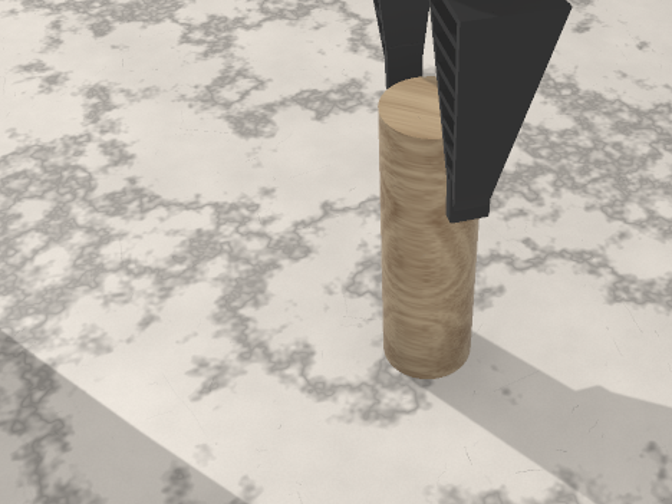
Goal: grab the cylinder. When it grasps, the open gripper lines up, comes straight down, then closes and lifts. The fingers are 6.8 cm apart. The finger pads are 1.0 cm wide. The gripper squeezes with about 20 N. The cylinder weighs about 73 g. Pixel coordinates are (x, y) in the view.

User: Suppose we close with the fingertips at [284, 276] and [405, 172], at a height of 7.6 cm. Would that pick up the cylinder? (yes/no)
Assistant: no
